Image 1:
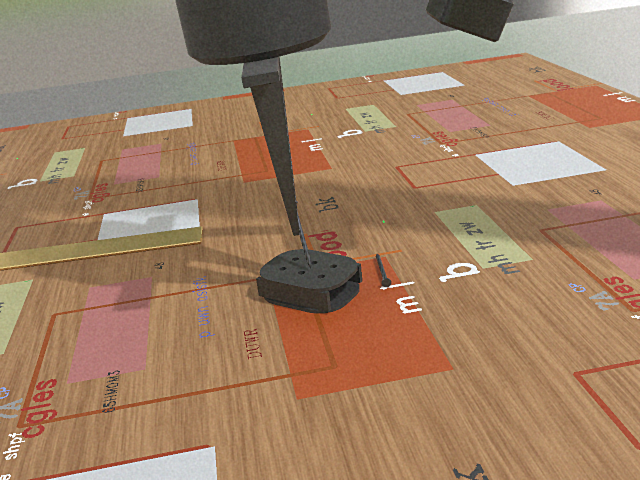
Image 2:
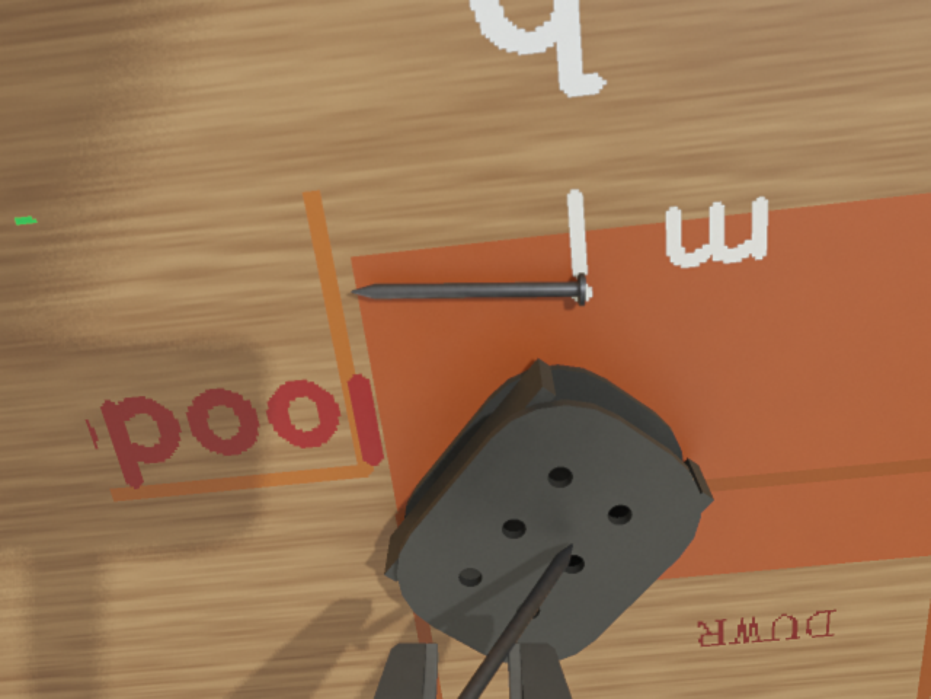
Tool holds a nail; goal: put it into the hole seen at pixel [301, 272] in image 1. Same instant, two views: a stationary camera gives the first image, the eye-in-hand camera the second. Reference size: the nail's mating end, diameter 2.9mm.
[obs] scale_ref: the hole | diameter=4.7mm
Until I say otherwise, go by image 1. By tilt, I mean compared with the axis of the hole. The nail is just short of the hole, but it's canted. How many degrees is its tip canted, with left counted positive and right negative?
-8°
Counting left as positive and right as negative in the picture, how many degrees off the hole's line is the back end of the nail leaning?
8°
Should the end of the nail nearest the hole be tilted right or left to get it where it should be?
left
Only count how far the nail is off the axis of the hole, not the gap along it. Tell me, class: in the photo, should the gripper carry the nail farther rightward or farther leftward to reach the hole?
It should carry it farther leftward.
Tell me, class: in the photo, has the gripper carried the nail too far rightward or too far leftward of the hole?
It has carried it too far rightward.
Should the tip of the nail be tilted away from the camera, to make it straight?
Yes
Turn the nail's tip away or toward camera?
away
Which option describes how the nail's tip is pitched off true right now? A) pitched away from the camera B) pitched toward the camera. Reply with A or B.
B
